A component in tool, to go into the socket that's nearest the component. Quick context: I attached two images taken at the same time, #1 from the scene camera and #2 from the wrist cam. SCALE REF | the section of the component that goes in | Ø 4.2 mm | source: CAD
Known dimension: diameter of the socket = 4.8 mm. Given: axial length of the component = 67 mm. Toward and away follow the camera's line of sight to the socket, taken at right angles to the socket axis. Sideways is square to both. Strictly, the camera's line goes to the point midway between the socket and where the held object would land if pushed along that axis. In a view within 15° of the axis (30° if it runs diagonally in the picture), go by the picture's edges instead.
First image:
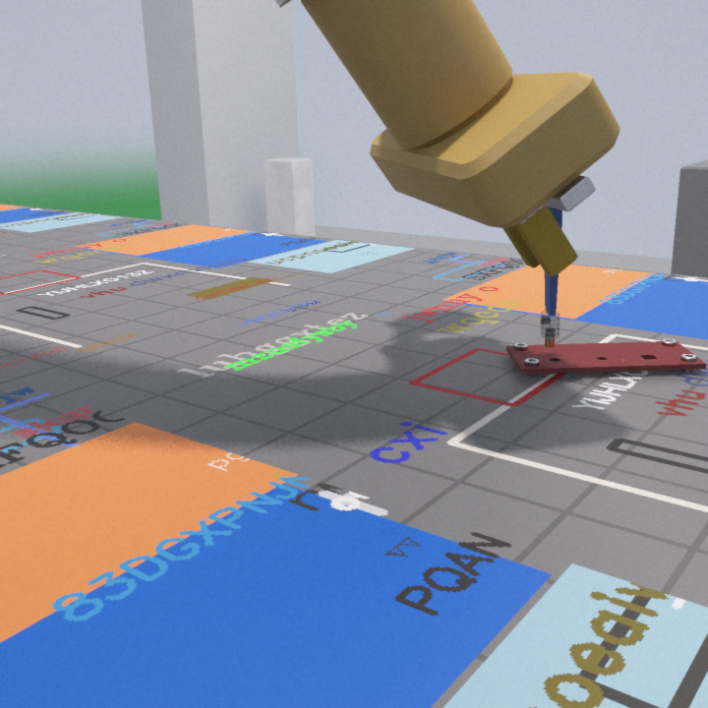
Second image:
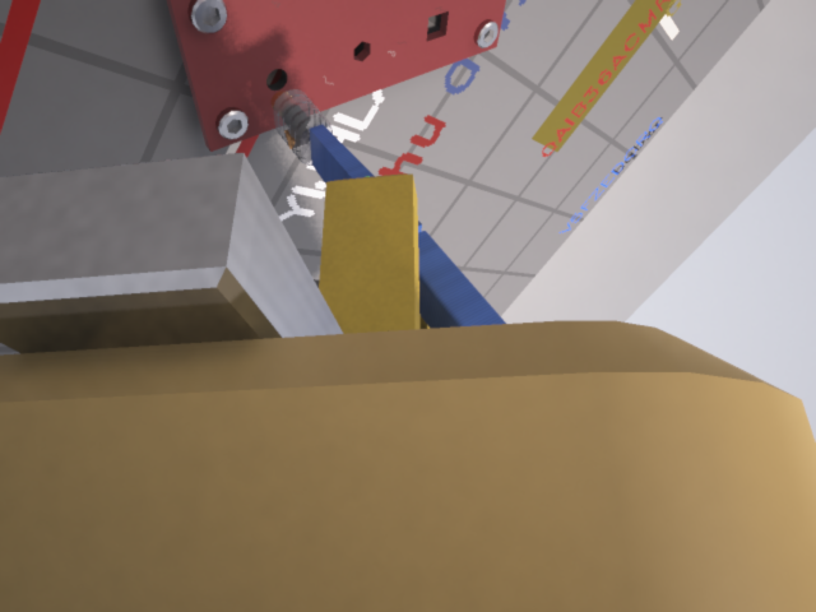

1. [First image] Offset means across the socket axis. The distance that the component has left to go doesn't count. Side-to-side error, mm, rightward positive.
-2.5 mm
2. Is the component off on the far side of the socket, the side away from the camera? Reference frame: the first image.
No
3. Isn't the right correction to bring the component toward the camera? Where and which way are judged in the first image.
No
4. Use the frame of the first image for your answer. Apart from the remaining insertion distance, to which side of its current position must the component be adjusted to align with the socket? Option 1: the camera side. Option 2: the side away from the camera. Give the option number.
2
